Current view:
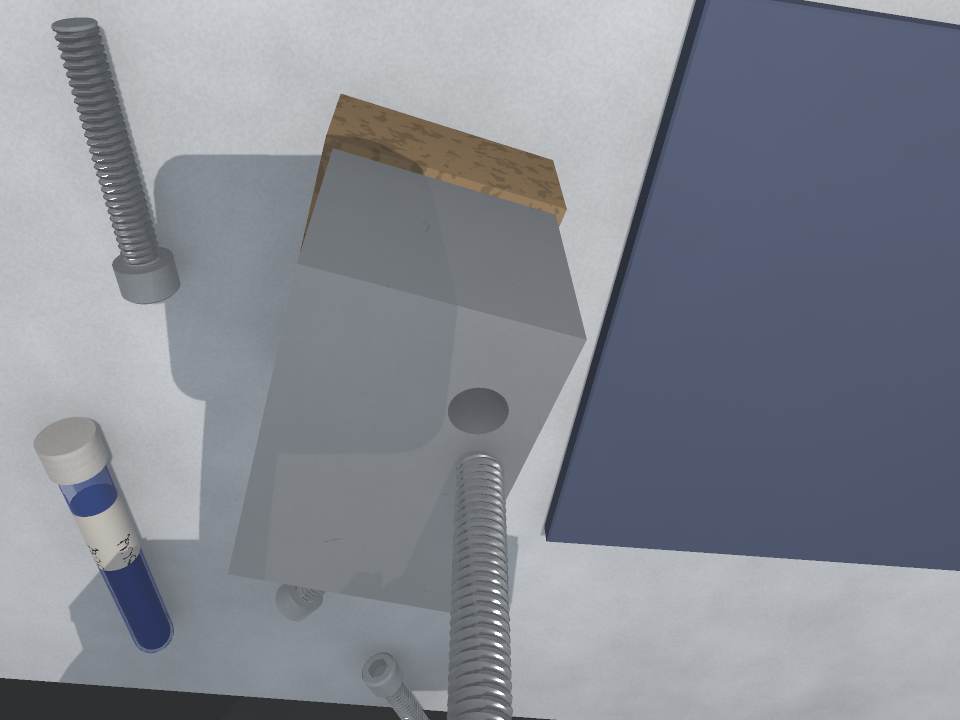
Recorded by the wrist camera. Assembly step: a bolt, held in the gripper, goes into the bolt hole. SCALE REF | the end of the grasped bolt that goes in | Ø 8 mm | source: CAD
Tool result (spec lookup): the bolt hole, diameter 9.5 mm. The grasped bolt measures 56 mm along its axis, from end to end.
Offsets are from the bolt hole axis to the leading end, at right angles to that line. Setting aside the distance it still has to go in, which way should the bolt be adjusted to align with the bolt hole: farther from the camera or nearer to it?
Nearer

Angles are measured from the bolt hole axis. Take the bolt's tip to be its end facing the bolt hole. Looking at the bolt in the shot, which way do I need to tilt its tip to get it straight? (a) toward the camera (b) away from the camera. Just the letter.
a

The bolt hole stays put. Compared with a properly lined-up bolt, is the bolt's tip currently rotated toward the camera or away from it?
The tip is rotated 2° away from the camera.

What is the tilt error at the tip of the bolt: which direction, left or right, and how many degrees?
Right, 2°

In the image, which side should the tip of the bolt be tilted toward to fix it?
Left

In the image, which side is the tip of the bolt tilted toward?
Right
